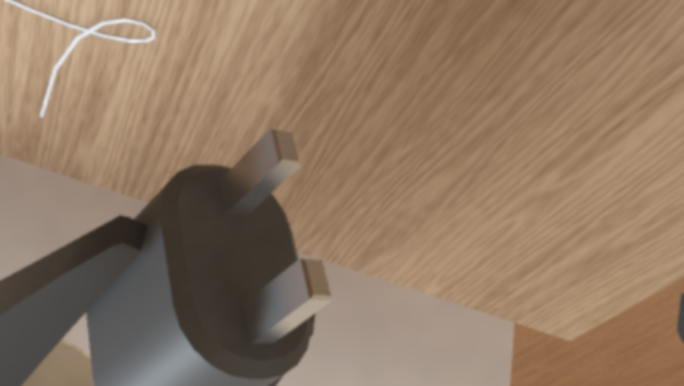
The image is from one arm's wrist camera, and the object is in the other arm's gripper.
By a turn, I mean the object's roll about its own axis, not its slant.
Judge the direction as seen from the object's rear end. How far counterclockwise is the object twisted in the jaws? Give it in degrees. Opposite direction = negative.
-21

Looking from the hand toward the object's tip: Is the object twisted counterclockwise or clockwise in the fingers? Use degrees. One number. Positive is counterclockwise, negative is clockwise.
-21

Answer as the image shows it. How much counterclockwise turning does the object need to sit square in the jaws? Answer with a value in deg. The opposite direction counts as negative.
-21
